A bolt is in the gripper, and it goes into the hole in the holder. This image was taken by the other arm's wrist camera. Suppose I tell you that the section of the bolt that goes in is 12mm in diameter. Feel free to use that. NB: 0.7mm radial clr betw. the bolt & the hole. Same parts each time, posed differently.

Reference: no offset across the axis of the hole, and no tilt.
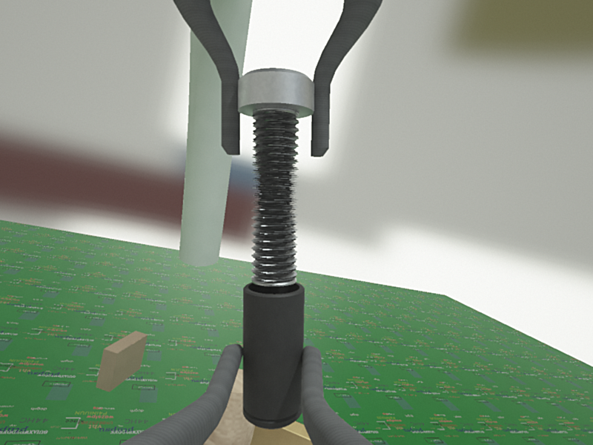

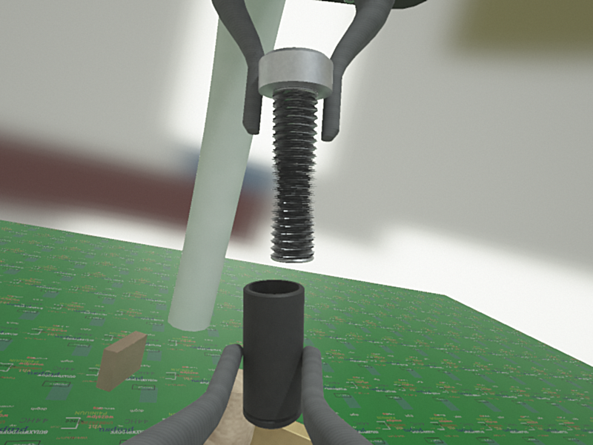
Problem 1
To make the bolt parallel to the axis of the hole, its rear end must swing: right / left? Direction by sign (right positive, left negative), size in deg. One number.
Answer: 0

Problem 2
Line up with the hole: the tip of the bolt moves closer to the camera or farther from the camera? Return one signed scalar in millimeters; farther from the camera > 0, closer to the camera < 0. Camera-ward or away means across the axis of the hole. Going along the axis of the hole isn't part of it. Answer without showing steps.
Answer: -2.2

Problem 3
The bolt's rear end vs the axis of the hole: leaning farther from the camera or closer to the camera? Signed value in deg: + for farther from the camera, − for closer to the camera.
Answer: 0

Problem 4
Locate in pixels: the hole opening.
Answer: (274, 286)

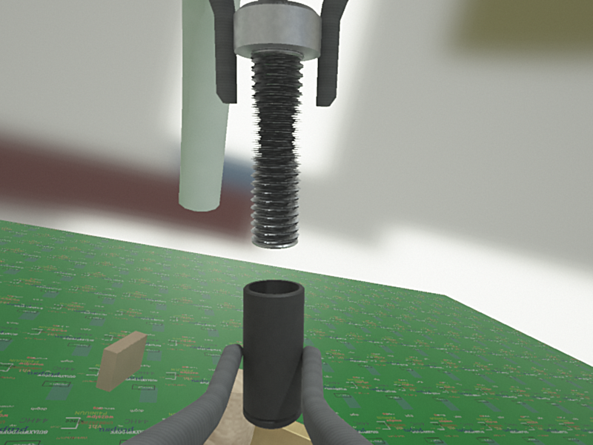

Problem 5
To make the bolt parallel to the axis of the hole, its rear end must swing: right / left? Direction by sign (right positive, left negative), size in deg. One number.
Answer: 0

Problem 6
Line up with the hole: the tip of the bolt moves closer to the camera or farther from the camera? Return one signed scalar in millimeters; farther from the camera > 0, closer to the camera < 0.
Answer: 3.1

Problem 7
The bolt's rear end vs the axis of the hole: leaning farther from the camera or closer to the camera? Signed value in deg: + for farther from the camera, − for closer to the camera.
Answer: -9

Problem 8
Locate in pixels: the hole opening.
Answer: (274, 286)

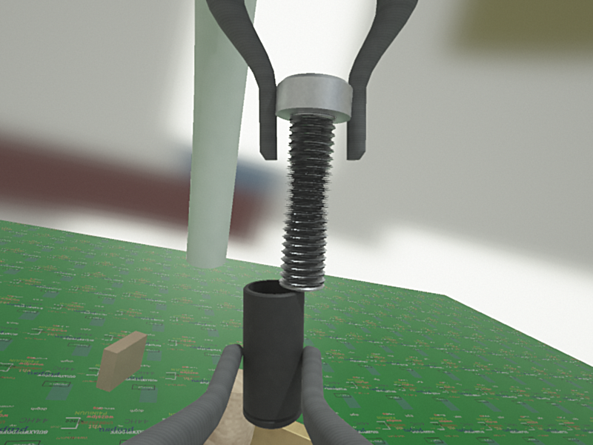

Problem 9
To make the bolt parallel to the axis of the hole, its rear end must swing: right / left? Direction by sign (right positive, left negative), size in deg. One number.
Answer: -3

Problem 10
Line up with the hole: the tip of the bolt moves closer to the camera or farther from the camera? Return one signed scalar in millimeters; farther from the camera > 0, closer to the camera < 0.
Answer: 0.3

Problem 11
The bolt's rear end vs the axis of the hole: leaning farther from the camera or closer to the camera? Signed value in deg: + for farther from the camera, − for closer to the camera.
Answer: 0

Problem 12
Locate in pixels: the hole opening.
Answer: (274, 286)

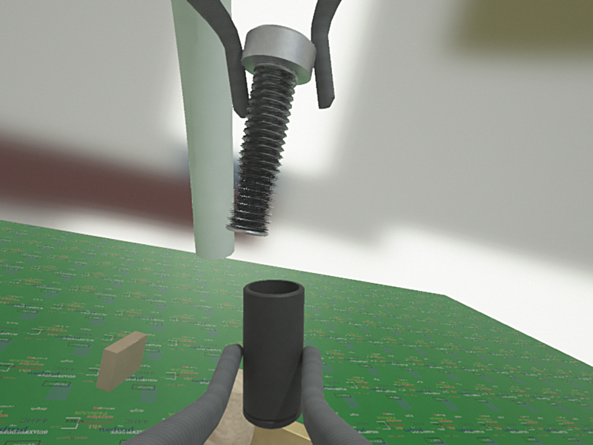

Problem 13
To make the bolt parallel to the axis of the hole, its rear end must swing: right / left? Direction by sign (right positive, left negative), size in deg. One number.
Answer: -10

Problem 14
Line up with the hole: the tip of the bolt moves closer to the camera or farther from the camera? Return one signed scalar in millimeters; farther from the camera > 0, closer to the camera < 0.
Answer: -4.6

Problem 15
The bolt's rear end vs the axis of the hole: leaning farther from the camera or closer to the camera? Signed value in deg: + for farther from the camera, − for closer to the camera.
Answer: 1

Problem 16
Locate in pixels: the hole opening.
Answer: (274, 286)

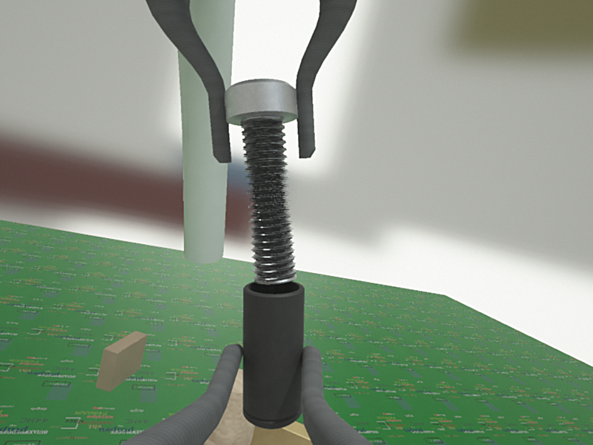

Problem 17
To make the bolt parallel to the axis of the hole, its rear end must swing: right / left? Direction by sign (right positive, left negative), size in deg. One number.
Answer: 5

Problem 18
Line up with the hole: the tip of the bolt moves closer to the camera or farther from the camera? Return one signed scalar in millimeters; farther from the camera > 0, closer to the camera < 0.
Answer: -4.7

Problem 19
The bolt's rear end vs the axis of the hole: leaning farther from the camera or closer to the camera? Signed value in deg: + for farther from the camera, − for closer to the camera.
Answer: 1

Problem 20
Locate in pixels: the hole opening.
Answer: (274, 286)

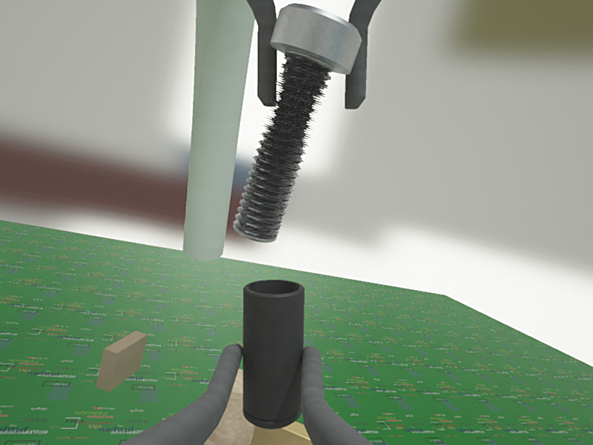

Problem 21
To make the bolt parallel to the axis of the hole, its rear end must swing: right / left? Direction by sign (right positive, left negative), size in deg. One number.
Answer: -17

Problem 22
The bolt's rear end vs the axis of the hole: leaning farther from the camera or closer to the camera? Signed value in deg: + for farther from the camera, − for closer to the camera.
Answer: -14

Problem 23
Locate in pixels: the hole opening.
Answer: (274, 286)

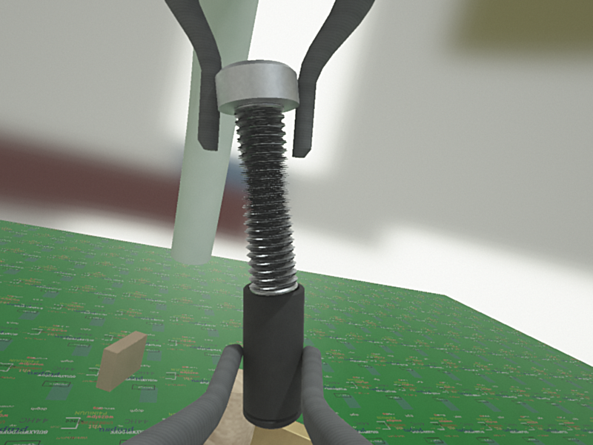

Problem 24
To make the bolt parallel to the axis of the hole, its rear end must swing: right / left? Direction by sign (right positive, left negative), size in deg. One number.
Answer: 5

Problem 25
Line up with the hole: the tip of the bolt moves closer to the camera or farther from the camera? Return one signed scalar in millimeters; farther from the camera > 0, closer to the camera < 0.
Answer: 5.3

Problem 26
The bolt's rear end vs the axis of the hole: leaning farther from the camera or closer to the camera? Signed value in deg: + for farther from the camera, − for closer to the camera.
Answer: -1

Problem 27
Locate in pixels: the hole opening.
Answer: (274, 286)
